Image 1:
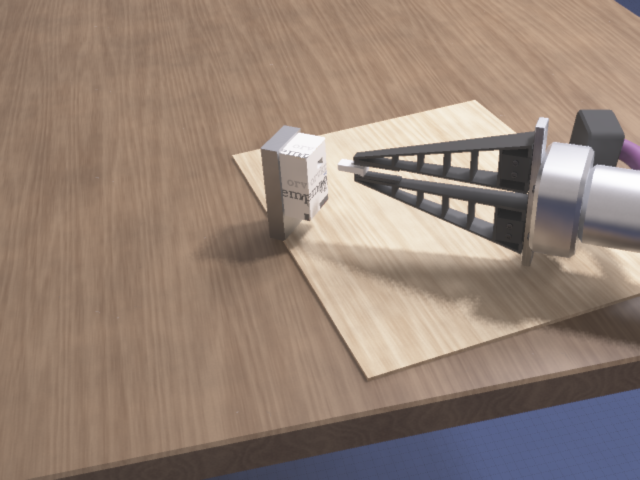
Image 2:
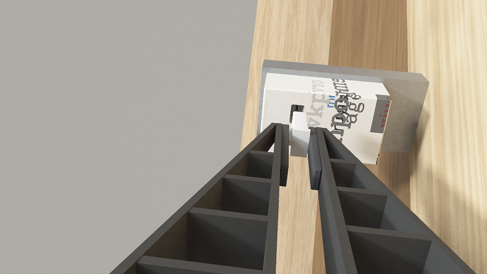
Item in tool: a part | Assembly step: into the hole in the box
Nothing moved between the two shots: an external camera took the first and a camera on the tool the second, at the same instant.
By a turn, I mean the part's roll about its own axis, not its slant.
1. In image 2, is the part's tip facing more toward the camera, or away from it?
Away
